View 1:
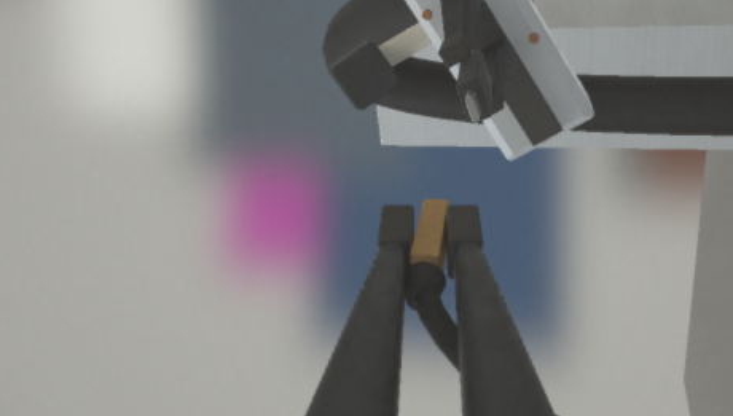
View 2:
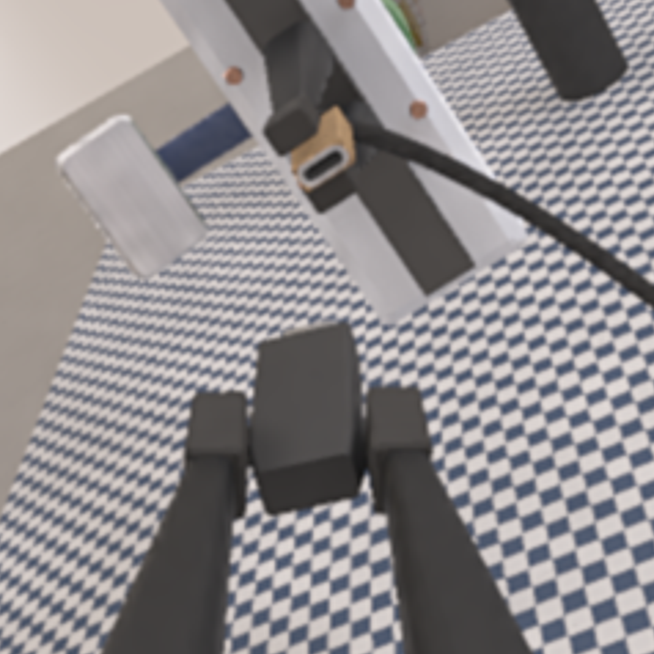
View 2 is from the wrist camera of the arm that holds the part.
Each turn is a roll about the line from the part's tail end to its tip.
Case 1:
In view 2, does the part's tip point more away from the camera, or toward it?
away
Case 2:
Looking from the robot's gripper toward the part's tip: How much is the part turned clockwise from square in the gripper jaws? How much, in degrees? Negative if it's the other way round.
-13
